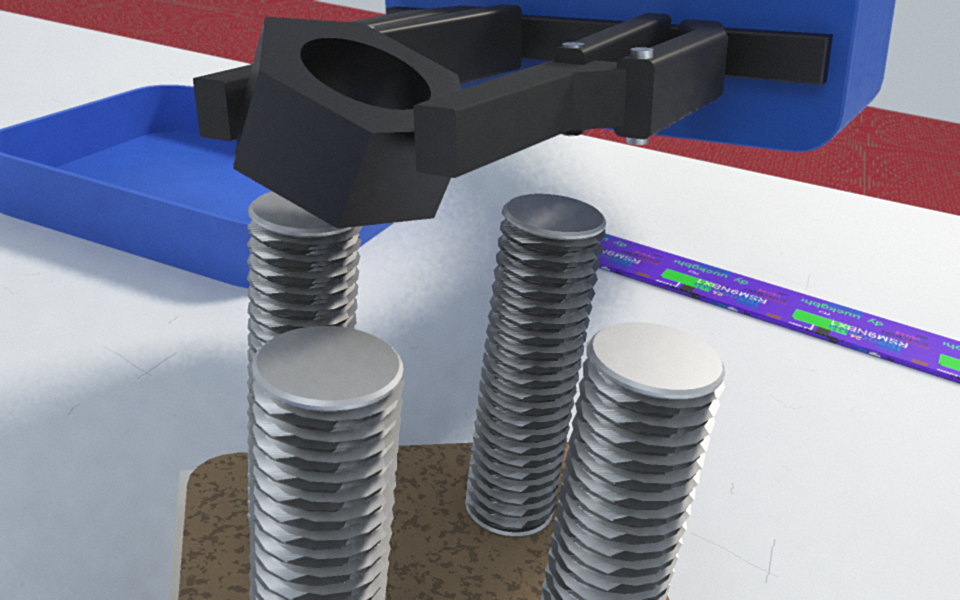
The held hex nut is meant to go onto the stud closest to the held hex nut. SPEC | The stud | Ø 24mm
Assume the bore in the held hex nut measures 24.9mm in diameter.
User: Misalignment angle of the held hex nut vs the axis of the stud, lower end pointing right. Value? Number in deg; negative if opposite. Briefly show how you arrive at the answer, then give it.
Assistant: Lower end at (335, 164)
20 mm back along its center line: (366, 74)
If it were straight, that would be at (340, 62)
The difference has a component of 25.9 px right
At about 5.47 px/mm, that's 25.9 / 5.47 = 4.7 mm
Its top leans asin(4.7 / 20) = 14° that way, so its lower end points left
Answer: -14
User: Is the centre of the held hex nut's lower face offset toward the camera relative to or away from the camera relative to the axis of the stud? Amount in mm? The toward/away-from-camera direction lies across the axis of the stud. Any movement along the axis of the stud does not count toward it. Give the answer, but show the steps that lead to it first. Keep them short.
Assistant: Lower end at (335, 164), stud at (305, 207)
Gap along the axis ≈ 13.1 mm
Pushed straight on, it lands at (333, 225)
Its miss has a component of 16.9 px toward the camera
Scale that way ≈ 1.93 px/mm
Offset = 16.9 / 1.93 = 8.8 mm
Answer: 8.8 mm toward
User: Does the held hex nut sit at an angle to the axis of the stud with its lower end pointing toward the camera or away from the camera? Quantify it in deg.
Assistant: 11° away
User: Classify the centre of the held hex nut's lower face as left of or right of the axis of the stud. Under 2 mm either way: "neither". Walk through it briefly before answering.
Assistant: Lower end at (335, 164), stud at (305, 207)
Gap along the axis ≈ 13.1 mm
Pushed straight on, it lands at (333, 225)
Its miss has a component of 28.2 px right
Scale that way ≈ 4.96 px/mm
Offset = 28.2 / 4.96 = 5.7 mm
Answer: right
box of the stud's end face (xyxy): [252, 188, 358, 228]
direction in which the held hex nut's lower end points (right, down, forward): [-0.36, 0.75, 0.55]
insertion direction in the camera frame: [-0.11, 0.89, 0.45]
